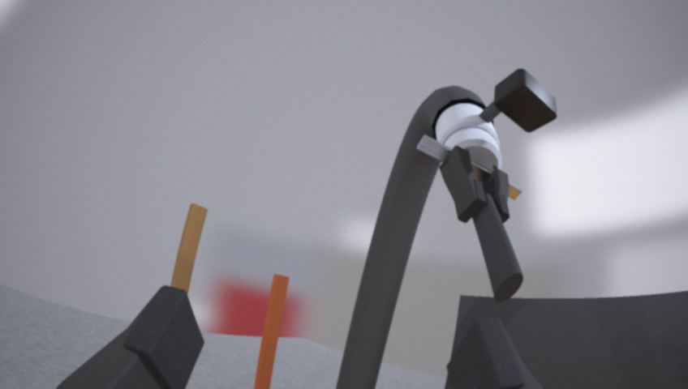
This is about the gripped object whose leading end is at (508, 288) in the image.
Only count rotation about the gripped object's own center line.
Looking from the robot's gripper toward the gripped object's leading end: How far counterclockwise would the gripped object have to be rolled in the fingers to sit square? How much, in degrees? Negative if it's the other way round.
17

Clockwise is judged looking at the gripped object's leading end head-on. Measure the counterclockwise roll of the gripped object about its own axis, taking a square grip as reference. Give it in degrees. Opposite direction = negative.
17

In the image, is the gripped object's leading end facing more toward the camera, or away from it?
toward
